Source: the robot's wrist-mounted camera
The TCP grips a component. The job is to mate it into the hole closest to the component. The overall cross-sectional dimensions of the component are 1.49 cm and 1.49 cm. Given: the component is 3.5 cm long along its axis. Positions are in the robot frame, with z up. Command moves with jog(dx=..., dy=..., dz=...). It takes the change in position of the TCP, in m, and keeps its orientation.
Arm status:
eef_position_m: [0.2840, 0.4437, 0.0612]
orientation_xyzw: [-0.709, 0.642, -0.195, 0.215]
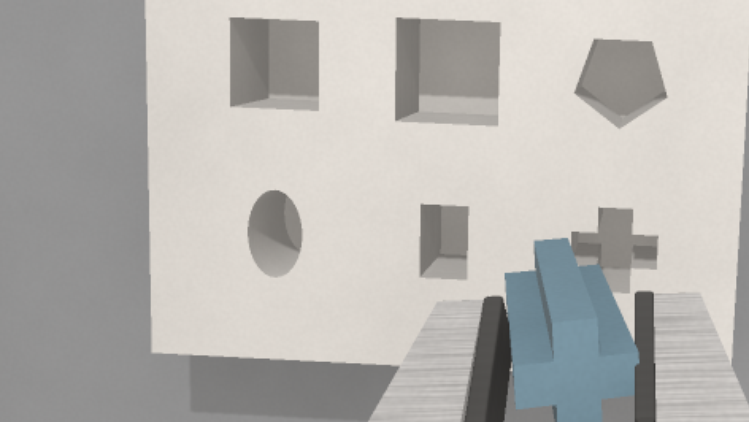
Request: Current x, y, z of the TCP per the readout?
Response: [0.2840, 0.4437, 0.0612]
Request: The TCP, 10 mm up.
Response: jog(dx=0.0000, dy=0.0000, dz=0.0100)
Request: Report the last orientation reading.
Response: [-0.709, 0.642, -0.195, 0.215]
